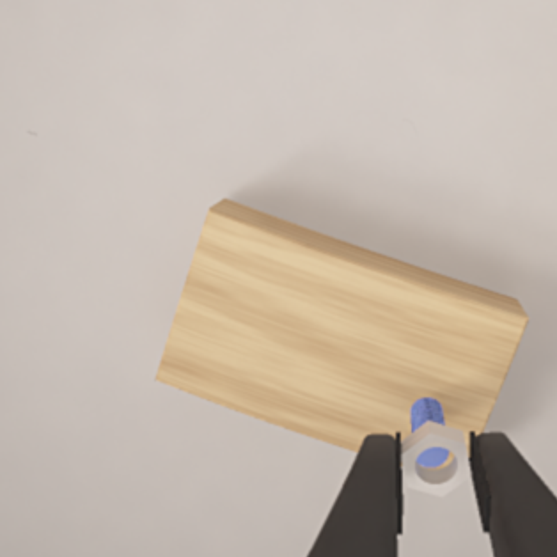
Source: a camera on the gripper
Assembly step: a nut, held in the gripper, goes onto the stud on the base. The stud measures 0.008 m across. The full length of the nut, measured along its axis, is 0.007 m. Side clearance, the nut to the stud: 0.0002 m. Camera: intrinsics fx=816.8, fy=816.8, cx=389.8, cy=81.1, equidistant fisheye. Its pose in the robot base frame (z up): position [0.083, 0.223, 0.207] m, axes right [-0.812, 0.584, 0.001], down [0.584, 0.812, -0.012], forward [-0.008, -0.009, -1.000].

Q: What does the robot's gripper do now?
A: Move the nut 0.7 mm to the left and 3.5 mm away from the viewer. Then guide it straight on.
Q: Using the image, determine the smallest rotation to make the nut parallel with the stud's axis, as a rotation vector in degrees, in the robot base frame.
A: [0, 0, 0]
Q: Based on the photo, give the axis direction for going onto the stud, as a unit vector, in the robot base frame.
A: [0.00, 0.00, -1.00]
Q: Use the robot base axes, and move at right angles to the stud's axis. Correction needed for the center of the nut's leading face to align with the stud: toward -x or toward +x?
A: +x
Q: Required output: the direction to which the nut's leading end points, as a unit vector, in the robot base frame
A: [0.00, 0.00, -1.00]
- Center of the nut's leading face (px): (434, 451)
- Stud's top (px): (431, 452)
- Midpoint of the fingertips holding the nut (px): (434, 448)
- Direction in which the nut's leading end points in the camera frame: [0.00, 0.01, 1.00]
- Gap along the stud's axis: 7.0 mm
